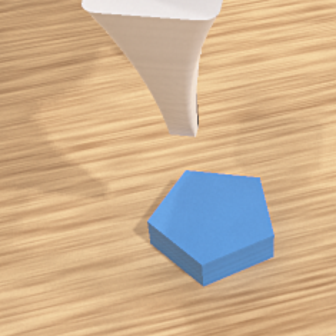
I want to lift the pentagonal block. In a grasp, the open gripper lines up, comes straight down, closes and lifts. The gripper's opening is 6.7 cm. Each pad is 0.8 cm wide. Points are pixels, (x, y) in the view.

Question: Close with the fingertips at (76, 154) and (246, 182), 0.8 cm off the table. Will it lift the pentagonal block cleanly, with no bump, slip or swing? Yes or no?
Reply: No
